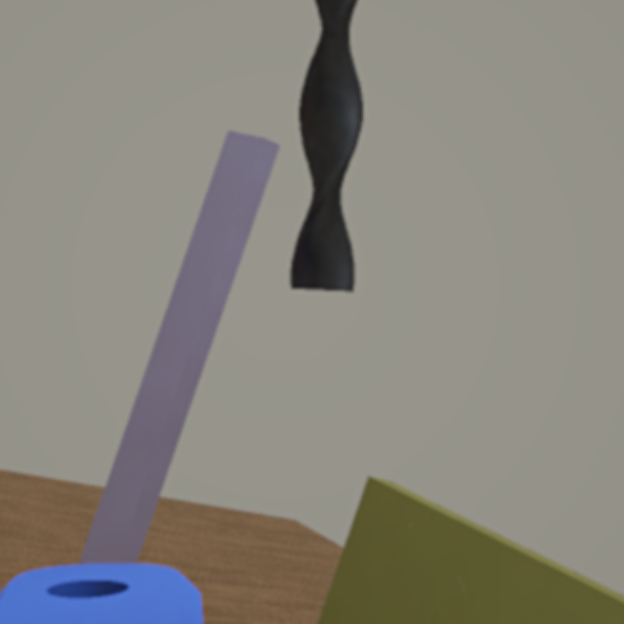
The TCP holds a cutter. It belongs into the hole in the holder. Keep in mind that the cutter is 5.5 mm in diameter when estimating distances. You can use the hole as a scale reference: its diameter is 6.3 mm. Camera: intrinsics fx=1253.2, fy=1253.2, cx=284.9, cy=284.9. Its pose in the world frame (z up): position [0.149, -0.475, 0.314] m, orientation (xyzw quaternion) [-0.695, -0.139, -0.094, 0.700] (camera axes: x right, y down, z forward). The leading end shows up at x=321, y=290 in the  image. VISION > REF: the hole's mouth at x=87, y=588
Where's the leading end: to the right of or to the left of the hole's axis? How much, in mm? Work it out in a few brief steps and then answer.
Leading end at x=321, y=290, hole at x=87, y=588
Gap along the axis ≈ 22.7 mm
Pushed straight in, it lands at x=325, y=560
Its miss has a component of 237.1 px right
Scale that way ≈ 12.52 px/mm
Offset = 237.1 / 12.52 = 18.9 mm
Answer: Right, 18.9 mm

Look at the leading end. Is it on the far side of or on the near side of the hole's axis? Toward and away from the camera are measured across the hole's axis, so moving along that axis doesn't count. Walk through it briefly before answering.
Leading end at x=321, y=290, hole at x=87, y=588
Gap along the axis ≈ 22.7 mm
Pushed straight in, it lands at x=325, y=560
Its miss has a component of 22.4 px to the far side
Scale that way ≈ 2.64 px/mm
Offset = 22.4 / 2.64 = 8.5 mm
Answer: Far side

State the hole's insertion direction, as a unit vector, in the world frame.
[0.34, 0.00, -0.94]

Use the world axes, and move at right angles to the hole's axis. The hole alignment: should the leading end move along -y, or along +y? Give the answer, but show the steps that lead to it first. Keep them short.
Move right ≈ -18.9 mm, along [0.93, 0.12, 0.33]
Move to the far side ≈ -8.5 mm, along [-0.11, 0.99, -0.04]
y: -18.9 × 0.12 + -8.5 × 0.99 = -10.7 mm
Answer: -y

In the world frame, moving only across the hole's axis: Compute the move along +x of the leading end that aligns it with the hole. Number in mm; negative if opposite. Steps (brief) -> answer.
Move right ≈ -18.9 mm, along [0.93, 0.12, 0.33]
Move to the far side ≈ -8.5 mm, along [-0.11, 0.99, -0.04]
x: -18.9 × 0.93 + -8.5 × -0.11 = -16.6 mm
Answer: -16.6
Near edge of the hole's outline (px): x=83, y=598
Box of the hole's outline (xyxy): [46, 579, 128, 598]
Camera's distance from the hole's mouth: 9.9 cm
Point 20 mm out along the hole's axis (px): x=85, y=326
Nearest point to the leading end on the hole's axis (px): x=85, y=291
